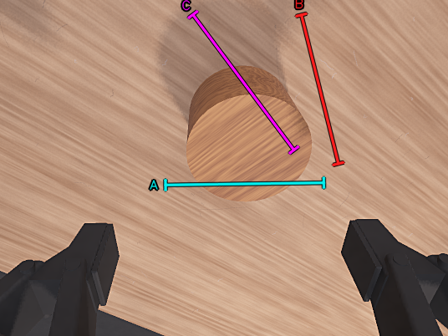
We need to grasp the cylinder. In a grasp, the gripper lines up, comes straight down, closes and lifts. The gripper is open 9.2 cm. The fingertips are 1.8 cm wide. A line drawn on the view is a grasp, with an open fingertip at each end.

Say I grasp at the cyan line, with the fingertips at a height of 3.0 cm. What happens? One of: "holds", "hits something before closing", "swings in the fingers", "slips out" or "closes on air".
slips out
